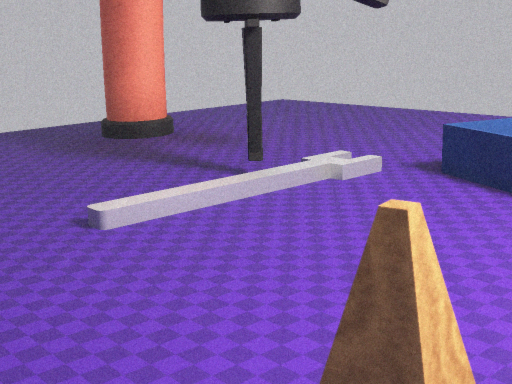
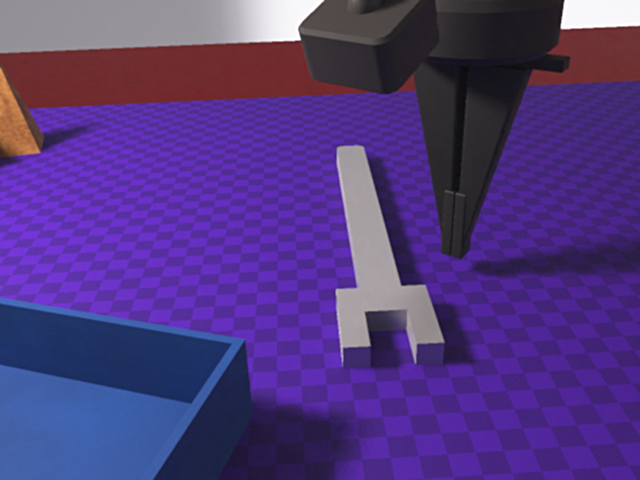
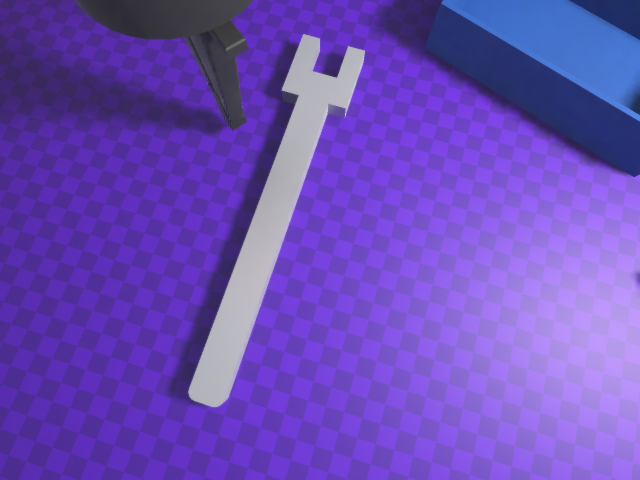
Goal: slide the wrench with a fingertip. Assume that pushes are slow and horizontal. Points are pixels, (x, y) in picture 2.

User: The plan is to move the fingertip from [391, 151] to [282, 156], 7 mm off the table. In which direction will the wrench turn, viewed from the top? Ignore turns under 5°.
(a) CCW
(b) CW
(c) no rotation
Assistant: a
